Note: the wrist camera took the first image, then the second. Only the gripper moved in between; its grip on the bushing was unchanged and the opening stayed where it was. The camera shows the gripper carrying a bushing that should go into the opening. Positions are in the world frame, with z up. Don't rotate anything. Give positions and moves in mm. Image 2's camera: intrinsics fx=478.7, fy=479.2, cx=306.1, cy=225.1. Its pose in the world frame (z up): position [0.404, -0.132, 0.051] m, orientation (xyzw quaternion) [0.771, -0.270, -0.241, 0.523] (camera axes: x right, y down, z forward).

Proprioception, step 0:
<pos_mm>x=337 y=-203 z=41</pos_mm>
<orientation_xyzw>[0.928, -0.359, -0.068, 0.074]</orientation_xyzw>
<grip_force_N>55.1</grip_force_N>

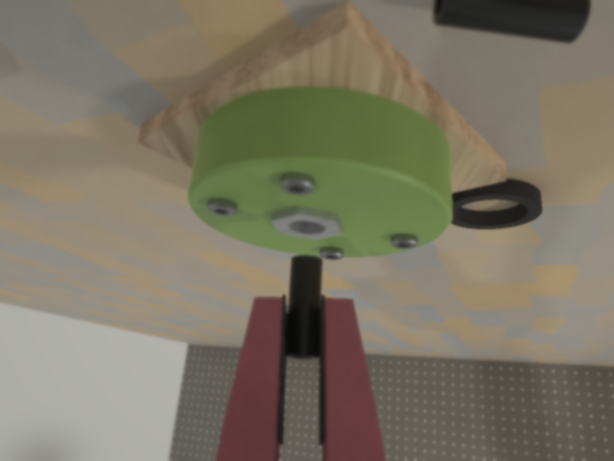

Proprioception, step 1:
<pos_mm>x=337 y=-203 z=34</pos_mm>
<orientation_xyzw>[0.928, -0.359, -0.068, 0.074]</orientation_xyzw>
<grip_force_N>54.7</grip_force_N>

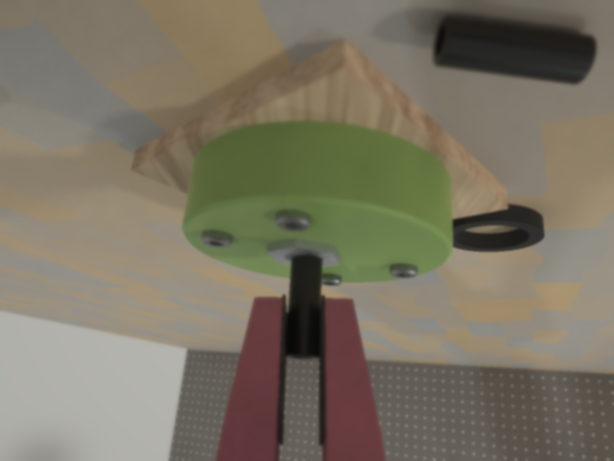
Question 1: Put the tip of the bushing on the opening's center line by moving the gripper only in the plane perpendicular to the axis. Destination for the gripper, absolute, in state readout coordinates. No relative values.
x=334 y=-205 z=34

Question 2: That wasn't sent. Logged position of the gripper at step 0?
x=337 y=-203 z=41
